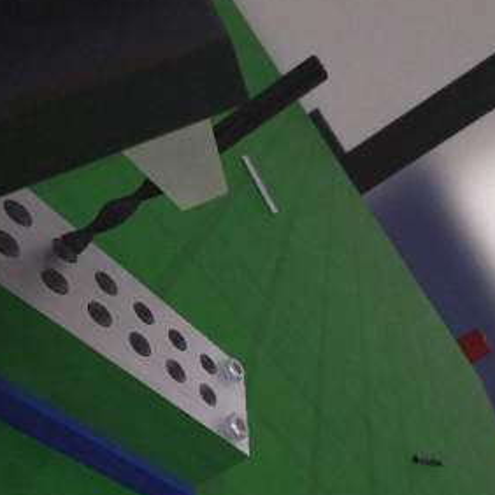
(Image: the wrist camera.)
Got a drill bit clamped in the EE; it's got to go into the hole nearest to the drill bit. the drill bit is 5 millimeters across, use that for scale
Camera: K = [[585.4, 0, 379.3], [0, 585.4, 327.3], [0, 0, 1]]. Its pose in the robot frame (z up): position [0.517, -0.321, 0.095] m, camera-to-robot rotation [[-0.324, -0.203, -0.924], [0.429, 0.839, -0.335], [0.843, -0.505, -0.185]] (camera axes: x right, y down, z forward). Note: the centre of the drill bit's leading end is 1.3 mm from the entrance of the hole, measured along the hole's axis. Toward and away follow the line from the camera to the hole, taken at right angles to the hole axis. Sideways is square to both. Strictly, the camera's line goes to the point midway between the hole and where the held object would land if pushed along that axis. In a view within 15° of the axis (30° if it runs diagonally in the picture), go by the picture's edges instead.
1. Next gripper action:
It's lined up and straight, so slide it straight in.
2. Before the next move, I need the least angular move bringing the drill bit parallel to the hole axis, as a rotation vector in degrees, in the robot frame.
[0, 0, 0]
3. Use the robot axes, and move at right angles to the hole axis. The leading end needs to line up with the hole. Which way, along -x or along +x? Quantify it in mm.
+x, 0.2 mm
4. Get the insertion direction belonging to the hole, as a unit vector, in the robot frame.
[0.00, 0.00, -1.00]
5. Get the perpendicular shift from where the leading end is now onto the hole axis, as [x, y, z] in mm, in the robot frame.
[0.2, 0.5, 0.0]
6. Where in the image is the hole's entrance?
[65, 250]
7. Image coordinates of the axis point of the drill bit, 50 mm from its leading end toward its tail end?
[264, 106]
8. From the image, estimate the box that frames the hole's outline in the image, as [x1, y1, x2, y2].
[51, 237, 77, 263]
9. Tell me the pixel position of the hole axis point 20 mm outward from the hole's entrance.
[139, 197]
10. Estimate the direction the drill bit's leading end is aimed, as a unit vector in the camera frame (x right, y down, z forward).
[-0.84, 0.50, 0.18]
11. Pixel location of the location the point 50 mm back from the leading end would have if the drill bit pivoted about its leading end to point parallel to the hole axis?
[264, 106]
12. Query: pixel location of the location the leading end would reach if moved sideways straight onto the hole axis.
[69, 247]
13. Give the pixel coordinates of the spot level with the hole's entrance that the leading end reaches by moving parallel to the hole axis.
[65, 248]
